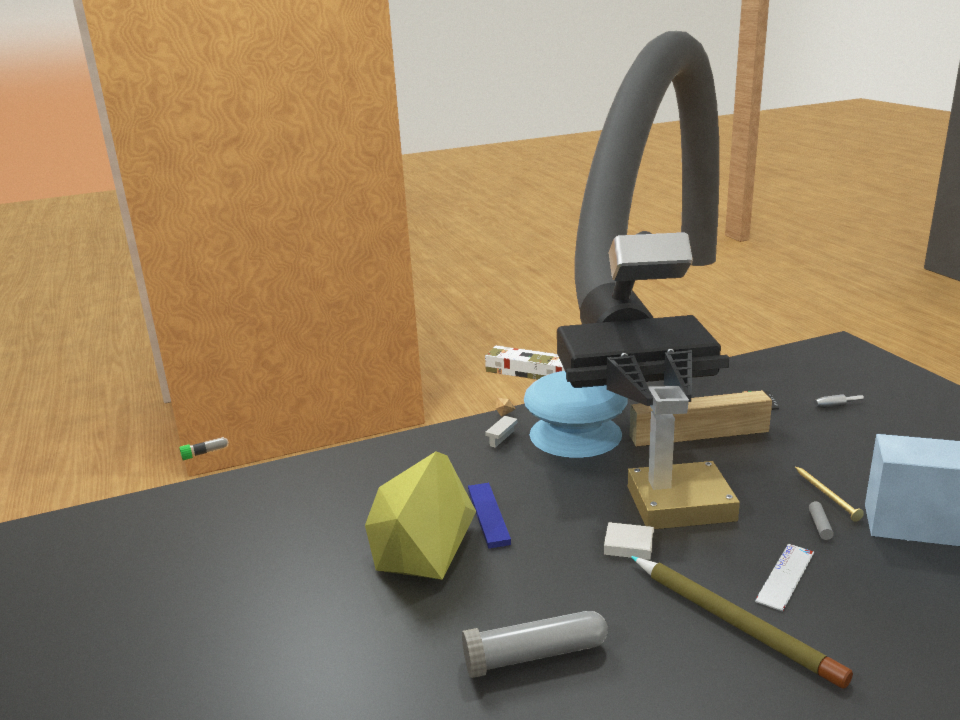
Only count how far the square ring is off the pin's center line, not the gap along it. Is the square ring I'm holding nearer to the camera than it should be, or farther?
It's nearer than it should be.
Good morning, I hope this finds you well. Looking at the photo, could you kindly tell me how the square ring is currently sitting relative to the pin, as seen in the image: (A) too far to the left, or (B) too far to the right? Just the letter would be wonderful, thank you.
B
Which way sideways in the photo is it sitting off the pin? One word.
right
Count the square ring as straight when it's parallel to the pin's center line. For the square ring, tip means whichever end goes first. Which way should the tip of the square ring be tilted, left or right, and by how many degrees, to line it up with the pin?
Right, 4 degrees
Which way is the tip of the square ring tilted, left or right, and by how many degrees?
Left, 4 degrees
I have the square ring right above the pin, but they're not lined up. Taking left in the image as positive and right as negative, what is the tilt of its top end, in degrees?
-4°
